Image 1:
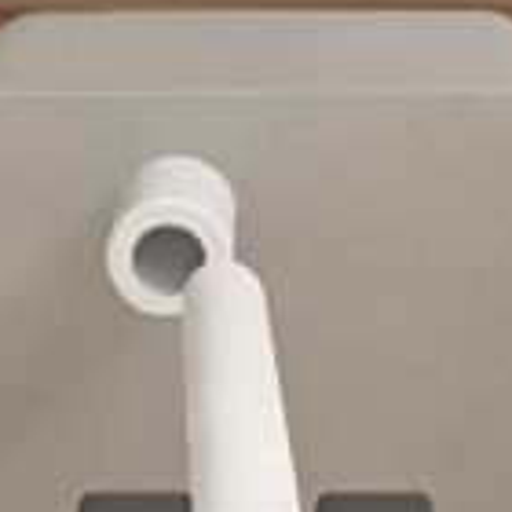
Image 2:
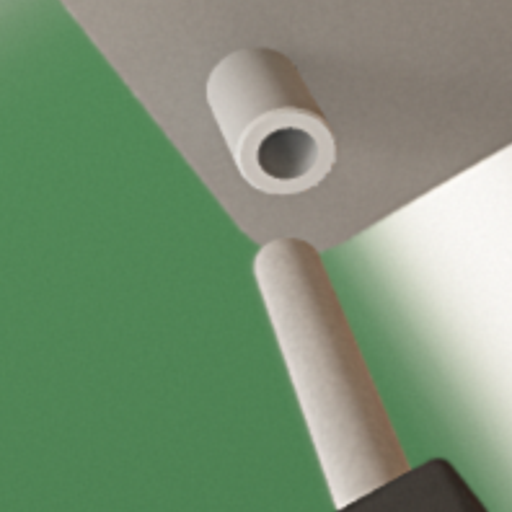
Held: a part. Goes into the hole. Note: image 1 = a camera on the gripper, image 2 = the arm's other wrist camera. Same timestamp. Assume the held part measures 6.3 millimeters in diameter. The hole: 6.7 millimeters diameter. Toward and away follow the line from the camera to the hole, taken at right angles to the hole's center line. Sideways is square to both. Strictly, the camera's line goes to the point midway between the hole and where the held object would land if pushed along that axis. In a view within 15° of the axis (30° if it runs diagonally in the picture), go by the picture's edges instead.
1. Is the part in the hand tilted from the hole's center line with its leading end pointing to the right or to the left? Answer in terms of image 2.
right
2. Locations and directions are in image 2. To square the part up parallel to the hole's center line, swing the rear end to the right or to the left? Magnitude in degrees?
right, 2°
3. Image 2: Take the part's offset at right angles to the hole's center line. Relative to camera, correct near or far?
Far
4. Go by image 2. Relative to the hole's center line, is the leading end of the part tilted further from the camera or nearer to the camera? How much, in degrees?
further, 3°
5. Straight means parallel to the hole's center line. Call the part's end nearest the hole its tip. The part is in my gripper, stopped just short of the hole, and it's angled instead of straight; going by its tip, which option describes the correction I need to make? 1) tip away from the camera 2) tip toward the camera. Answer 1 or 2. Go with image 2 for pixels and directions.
2
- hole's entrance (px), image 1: (169, 260)
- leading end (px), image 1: (223, 300)
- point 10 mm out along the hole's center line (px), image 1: (162, 298)
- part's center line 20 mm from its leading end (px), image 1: (232, 393)
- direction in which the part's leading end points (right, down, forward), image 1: [-0.08, -0.18, 0.98]
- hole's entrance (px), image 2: (287, 153)
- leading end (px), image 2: (287, 266)
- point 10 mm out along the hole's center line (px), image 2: (315, 208)
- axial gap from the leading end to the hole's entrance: 22 mm
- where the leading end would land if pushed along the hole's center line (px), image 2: (229, 138)
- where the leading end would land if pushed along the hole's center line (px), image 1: (229, 214)
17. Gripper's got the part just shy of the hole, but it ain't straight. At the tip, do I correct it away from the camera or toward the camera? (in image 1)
Toward
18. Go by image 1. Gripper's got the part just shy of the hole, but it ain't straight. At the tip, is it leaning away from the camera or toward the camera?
Away
